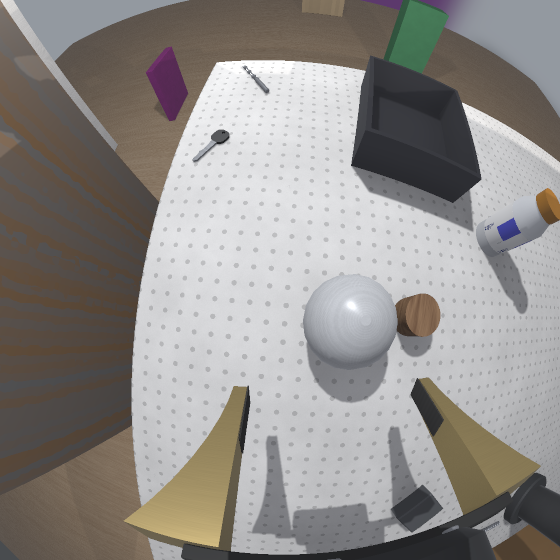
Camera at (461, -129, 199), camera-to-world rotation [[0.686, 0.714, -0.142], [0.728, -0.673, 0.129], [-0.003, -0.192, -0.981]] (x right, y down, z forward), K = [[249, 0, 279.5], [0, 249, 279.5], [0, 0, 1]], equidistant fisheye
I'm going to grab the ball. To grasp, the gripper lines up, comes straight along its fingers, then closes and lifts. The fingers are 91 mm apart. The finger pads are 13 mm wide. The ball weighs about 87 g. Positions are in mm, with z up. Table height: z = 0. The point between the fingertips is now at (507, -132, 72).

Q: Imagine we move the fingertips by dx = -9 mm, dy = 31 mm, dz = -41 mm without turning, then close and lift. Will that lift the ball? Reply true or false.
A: true
